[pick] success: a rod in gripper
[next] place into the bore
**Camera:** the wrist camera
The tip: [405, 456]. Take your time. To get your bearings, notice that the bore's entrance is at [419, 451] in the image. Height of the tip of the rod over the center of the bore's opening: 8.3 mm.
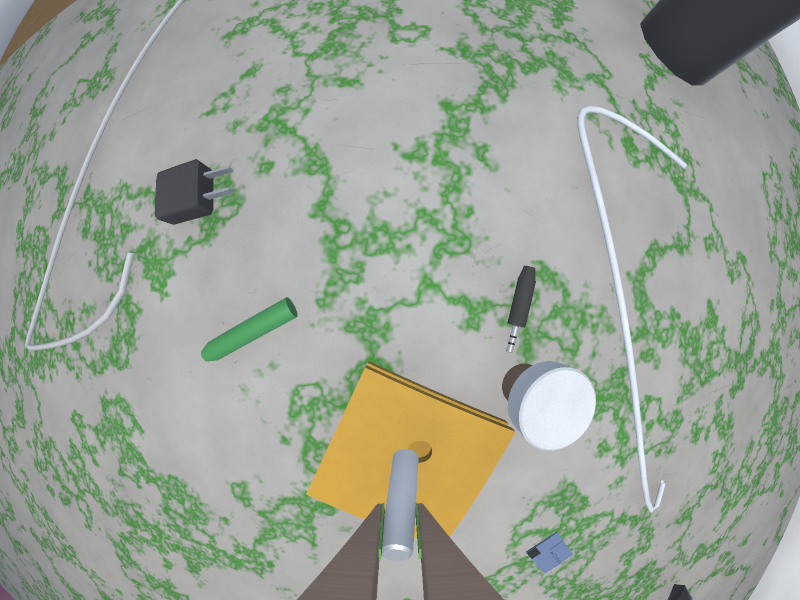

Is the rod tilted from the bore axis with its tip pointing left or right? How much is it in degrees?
Right, 6°
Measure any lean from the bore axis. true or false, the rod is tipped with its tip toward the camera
true
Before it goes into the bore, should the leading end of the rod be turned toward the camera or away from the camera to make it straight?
away
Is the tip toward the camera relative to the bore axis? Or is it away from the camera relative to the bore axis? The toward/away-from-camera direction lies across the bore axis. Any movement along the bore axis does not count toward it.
Toward
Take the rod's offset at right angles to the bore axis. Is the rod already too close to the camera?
Yes
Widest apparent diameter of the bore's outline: 25 px
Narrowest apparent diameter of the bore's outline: 22 px
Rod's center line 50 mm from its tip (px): [396, 548]
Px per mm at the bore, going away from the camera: 1.8
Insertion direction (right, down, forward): [0.00, 0.00, 1.00]
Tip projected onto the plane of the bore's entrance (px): [405, 448]
